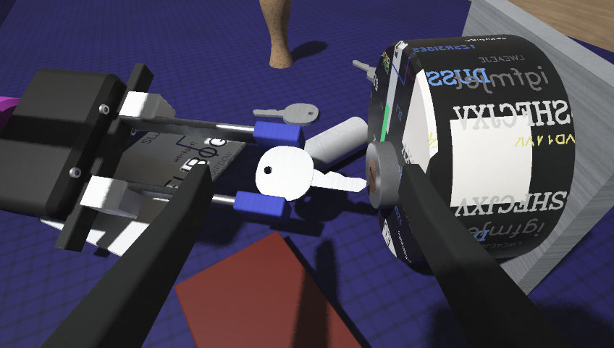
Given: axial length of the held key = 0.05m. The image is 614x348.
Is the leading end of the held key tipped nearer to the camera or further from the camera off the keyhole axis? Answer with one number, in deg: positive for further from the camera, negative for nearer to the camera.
-11
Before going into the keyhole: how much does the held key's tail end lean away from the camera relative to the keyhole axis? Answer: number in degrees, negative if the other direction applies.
11
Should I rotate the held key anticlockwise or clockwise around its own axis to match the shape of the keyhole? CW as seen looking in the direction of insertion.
anticlockwise
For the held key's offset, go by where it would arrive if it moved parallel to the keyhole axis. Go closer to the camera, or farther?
Closer.
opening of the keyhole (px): (372, 175)
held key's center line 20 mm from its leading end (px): (321, 178)
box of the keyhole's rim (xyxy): [369, 165, 374, 185]
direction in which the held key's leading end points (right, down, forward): [0.97, 0.13, -0.18]
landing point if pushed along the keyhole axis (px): (371, 184)
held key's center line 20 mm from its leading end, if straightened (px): (320, 187)
